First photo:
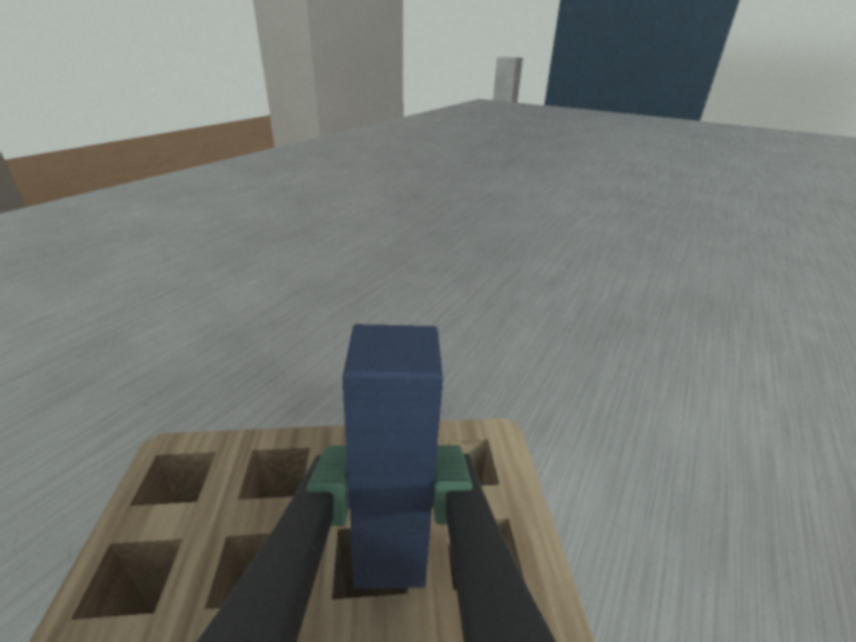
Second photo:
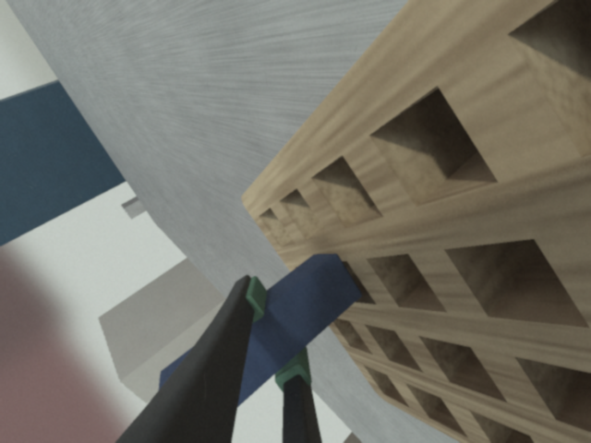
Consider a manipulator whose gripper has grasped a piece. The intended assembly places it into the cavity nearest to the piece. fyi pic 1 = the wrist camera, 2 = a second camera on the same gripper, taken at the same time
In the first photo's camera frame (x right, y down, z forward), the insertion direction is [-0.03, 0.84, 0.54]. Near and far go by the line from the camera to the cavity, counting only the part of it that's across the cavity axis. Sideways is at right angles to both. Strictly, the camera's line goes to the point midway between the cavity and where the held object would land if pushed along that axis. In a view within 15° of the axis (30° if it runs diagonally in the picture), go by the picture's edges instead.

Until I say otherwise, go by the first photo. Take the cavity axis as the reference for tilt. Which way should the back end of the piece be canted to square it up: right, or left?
It should be canted left.
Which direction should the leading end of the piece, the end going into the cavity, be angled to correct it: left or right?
right
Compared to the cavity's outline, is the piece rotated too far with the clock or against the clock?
with
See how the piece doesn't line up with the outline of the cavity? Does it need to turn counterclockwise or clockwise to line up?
counterclockwise
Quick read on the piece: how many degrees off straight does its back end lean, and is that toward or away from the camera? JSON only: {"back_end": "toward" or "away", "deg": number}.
{"back_end": "away", "deg": 2}
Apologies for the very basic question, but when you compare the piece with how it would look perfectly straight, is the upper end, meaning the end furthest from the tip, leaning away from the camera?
Yes
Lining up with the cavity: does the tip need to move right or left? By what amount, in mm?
5 mm left
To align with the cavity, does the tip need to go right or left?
left
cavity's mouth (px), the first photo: (370, 559)
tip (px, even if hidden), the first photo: (391, 556)
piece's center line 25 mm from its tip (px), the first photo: (392, 483)
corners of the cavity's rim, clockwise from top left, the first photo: (337, 529), (404, 524), (407, 593), (331, 599)
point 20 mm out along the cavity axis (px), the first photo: (366, 506)
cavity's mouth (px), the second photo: (347, 282)
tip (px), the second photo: (338, 272)
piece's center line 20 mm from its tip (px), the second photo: (290, 311)
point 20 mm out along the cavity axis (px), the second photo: (303, 324)
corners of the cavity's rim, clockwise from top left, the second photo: (322, 263), (346, 260), (376, 304), (348, 301)
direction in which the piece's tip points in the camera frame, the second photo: [0.76, -0.53, 0.37]
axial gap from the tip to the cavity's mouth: 1 mm
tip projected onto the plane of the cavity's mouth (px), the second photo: (339, 271)
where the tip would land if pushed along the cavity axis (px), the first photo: (391, 557)
